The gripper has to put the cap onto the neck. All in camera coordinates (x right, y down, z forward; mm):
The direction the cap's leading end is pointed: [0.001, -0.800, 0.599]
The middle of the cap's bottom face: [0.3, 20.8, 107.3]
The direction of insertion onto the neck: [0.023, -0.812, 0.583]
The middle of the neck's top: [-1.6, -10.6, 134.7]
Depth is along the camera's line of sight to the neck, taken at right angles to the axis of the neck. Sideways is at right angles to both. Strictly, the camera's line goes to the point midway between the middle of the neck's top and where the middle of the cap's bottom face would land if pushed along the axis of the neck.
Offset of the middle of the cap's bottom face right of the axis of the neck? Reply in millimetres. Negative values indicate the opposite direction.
3

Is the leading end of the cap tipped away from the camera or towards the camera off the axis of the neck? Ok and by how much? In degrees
Away, 1.2 degrees

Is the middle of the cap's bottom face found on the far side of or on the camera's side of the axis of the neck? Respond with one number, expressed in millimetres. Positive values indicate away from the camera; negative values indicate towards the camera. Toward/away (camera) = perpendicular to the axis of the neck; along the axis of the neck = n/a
-4

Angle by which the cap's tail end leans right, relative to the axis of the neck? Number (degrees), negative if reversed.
1.2
